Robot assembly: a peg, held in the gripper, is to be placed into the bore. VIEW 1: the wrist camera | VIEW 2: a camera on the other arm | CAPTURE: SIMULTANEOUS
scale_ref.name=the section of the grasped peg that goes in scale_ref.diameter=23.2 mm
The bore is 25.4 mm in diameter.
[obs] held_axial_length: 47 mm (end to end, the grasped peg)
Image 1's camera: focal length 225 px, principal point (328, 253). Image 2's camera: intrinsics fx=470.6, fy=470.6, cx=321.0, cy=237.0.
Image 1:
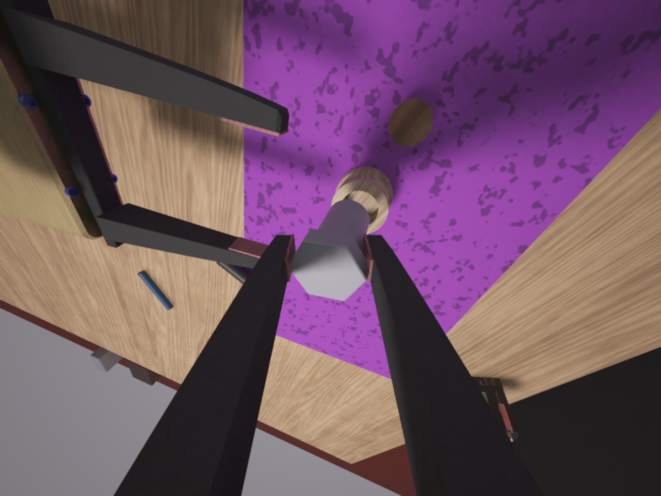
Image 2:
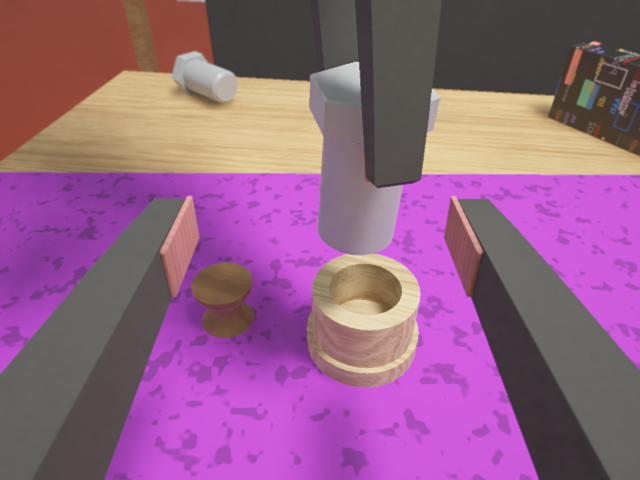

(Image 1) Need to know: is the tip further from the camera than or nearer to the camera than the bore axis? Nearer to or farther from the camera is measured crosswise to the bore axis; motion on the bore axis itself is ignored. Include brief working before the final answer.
Image 1: tip at (348, 217), bore at (358, 209)
Image 2: tip at (354, 234), bore at (365, 287)
Let g be the gap along the axis, d the offset away from image 1's camera, and s the offset to the right in image 1
s ≈ -3.8 mm
In image 1 it looks 5.9 mm out along the axis: 0.4 g + 0.91 d + 0.03 s = 5.9
In image 2 it looks 15.8 mm out along the axis: 0.71 g + 0.05 d + 0.7 s = 15.8
Solving: g = 26.4 mm, d = -5.0 mm
So: Nearer
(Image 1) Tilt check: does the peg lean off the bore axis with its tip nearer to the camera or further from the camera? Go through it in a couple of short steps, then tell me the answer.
Tip at (348, 217)
30 mm back along its center line: (335, 248)
If it were straight, that would be at (337, 245)
The difference has a component of 2.9 px further from the camera
At about 1.84 px/mm, that's 2.9 / 1.84 = 1.6 mm
Its tail end leans asin(1.6 / 30) = 3° that way, so its tip points nearer to the camera
So: Nearer
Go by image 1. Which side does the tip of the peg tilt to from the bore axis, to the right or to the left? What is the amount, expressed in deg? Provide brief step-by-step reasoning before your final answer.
Tip at (348, 217)
30 mm back along its center line: (335, 248)
If it were straight, that would be at (337, 245)
The difference has a component of 0.3 px to the left
At about 2.23 px/mm, that's 0.3 / 2.23 = 0.1 mm
Its tail end leans asin(0.1 / 30) = 0° that way
So: 0°
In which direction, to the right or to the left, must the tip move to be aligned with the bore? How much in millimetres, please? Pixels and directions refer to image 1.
3.8 mm right
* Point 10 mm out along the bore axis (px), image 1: (356, 216)
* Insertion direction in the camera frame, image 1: [0.25, -0.54, 0.80]
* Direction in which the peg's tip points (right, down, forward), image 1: [0.27, -0.58, 0.77]
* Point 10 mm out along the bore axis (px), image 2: (367, 266)
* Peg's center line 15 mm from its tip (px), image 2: (359, 194)
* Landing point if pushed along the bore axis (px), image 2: (350, 295)
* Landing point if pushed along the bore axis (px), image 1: (356, 200)
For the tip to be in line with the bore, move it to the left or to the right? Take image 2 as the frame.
Right
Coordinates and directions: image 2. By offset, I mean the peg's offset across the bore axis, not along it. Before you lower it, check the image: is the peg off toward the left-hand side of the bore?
Yes
